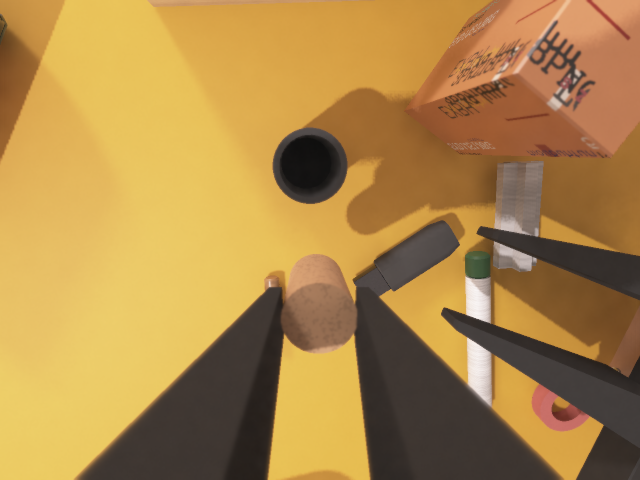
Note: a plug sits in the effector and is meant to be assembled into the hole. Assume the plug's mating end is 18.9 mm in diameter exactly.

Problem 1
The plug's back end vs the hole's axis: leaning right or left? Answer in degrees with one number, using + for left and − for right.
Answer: 2
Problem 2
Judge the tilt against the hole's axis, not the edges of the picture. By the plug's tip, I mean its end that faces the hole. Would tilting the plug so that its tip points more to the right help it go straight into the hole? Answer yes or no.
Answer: no
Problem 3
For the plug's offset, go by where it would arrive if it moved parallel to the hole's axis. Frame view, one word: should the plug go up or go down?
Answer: up
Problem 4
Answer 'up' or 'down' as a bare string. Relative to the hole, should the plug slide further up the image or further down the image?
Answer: up
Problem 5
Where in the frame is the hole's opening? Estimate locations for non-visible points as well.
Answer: (310, 166)
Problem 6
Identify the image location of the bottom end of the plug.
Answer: (316, 279)
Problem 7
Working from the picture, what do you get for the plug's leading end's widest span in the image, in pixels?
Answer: 53 px
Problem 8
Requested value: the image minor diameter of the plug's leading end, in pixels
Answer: 50 px
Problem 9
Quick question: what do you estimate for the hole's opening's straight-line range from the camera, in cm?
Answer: 12.6 cm
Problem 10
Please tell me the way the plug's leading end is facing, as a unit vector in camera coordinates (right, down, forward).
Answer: [-0.04, -0.24, 0.97]
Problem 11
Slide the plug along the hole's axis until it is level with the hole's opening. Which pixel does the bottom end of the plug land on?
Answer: (315, 278)
